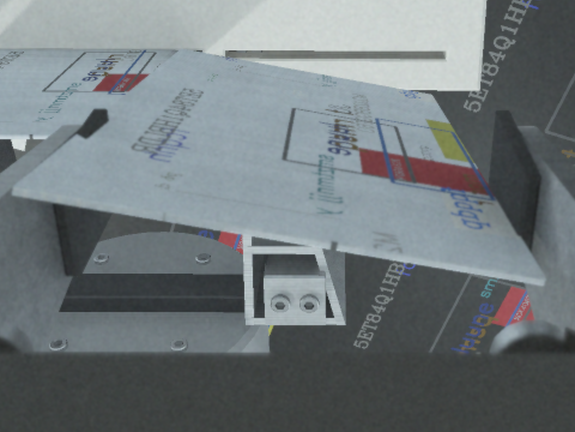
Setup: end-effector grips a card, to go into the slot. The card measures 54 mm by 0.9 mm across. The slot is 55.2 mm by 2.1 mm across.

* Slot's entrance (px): x=335, y=55
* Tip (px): x=307, y=73
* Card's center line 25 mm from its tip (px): x=303, y=100
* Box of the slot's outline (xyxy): [225, 50, 445, 59]
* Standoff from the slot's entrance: 27.5 mm
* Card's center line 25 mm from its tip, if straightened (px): x=302, y=117
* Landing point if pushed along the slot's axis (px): x=311, y=38

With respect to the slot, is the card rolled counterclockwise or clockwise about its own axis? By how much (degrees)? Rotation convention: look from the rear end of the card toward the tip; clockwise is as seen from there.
Clockwise, 10.5°

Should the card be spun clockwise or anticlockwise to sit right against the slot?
anticlockwise

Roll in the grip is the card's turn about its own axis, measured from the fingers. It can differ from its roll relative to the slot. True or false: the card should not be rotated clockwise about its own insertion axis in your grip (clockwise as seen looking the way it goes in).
True

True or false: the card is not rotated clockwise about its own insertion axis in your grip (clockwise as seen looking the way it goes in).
False

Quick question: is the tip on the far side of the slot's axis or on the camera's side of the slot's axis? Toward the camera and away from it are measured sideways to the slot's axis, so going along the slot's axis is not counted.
Camera's side

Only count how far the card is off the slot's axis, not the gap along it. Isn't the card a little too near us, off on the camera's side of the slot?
Yes

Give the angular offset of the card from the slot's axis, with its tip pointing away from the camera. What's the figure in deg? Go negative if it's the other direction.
7.6

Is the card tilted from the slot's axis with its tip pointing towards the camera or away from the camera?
Away
